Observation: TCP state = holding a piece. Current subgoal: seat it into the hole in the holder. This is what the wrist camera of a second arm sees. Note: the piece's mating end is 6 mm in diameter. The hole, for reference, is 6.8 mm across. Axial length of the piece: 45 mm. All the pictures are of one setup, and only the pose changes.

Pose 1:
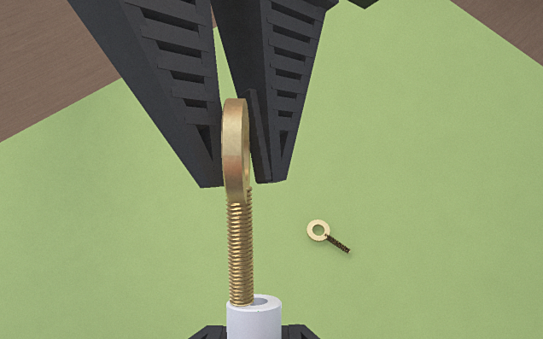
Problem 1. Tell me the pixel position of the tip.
[241, 301]

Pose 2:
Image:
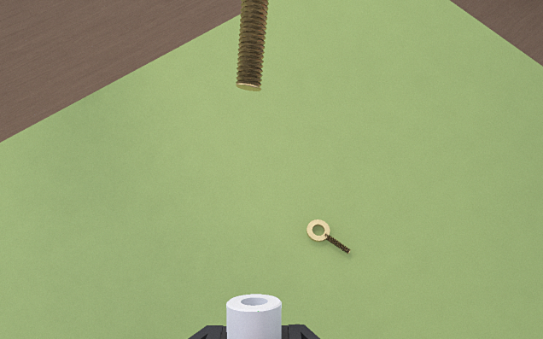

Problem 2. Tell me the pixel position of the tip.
[248, 88]

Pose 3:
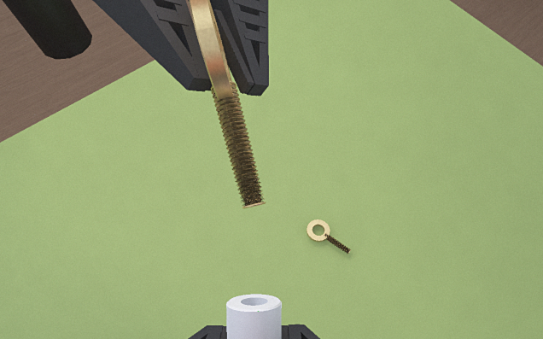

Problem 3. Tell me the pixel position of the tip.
[254, 206]

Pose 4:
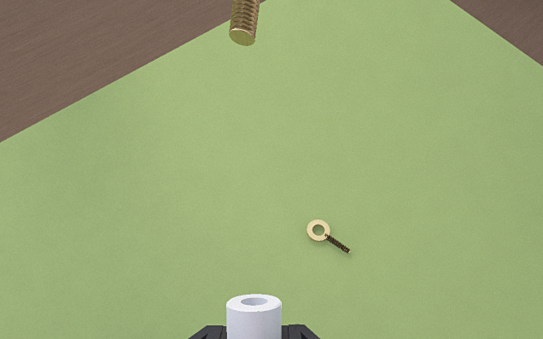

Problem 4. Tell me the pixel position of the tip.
[241, 38]
